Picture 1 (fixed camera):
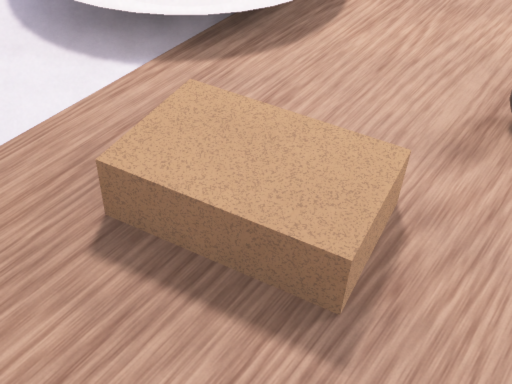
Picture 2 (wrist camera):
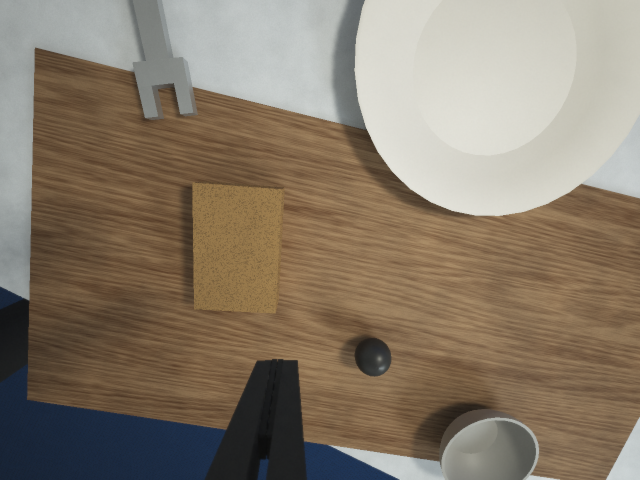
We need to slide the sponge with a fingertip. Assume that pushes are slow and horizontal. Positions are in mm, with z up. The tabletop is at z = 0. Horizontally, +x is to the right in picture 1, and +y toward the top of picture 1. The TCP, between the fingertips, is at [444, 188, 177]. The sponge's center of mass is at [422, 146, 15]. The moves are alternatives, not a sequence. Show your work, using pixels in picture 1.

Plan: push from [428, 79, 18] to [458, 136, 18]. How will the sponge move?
Center of mass: [256, 182]
Path: [274, 308] to [344, 194]
Looking along the push, its line passes 36 mm right of the center of mass.
Pushing on the right turns it counterclockwise.
Answer: It slides, and turns counterclockwise by about 35° (seen from above).

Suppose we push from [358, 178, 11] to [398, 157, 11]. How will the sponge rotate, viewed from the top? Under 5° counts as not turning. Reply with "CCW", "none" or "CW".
Center of mass: [256, 182]
Path: [116, 138] to [200, 170]
Looking along the push, its line passes 1 mm right of the center of mass.
That leaves almost no lever to turn it.
Answer: none

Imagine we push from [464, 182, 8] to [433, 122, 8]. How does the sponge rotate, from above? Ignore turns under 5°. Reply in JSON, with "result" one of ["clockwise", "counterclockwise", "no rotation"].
Center of mass: [256, 182]
Path: [344, 146] to [284, 235]
Looking along the push, its line passes 21 mm left of the center of mass.
Pushing on the left turns it clockwise.
Answer: {"result": "clockwise"}

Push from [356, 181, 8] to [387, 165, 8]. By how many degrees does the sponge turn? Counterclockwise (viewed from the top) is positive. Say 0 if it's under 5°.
Center of mass: [256, 182]
Path: [113, 139] to [178, 163]
Looking along the push, its line passes 1 mm left of the center of mass.
That leaves almost no lever to turn it.
Answer: 0

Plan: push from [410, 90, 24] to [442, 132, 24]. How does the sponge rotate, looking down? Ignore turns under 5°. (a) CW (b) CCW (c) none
Center of mass: [256, 182]
Path: [222, 269] to [308, 191]
Looking along the push, its line passes 25 mm right of the center of mass.
Pushing on the right turns it counterclockwise.
Answer: b

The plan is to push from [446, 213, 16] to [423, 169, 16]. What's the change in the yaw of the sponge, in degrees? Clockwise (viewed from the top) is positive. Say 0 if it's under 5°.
Center of mass: [256, 182]
Path: [304, 93] to [257, 146]
Looking along the push, its line passes 10 mm right of the center of mass.
Pushing on the right turns it counterclockwise.
Answer: -7

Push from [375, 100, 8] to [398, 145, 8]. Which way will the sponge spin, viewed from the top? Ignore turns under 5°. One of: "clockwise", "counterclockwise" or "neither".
Center of mass: [256, 182]
Path: [127, 274] to [198, 194]
Looking along the push, its line passes 21 mm left of the center of mass.
Pushing on the left turns it clockwise.
Answer: clockwise
